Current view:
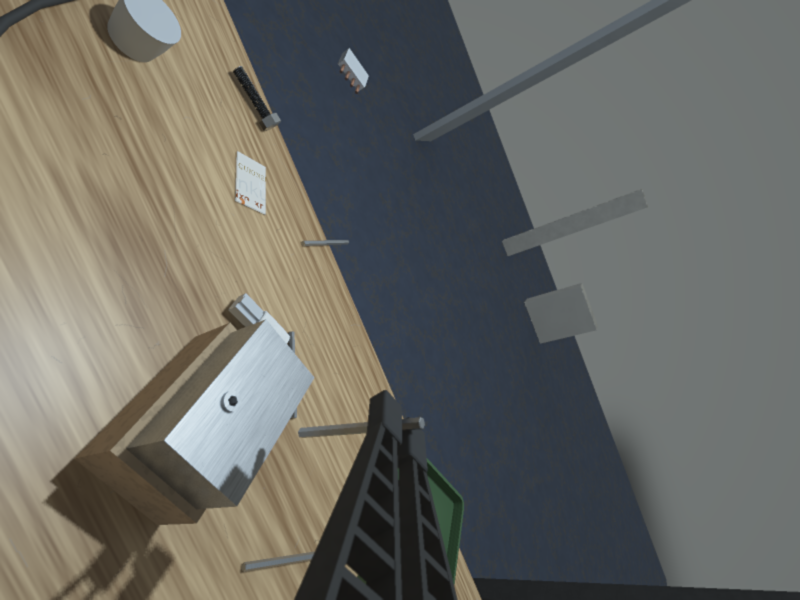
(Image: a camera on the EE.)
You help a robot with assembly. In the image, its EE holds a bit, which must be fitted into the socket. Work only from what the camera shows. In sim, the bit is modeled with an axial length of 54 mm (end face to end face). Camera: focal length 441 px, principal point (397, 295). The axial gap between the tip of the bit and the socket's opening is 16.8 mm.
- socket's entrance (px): (233, 400)
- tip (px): (300, 432)
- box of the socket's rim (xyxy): [228, 395, 237, 406]
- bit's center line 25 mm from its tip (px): (352, 428)
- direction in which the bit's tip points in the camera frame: [-0.86, 0.21, 0.47]
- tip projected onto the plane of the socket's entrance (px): (271, 438)
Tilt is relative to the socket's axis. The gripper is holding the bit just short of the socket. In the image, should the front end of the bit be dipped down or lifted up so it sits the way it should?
down
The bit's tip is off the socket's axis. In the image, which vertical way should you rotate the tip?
Down
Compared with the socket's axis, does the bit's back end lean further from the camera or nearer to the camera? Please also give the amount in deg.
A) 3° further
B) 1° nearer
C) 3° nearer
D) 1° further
A
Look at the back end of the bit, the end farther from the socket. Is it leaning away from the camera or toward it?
Away
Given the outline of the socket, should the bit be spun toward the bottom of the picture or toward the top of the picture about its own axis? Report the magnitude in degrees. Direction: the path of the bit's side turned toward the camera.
0°
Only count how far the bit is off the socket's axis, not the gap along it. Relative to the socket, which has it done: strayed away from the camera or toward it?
away
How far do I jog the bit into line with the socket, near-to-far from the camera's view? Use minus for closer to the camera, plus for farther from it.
-15.9 mm
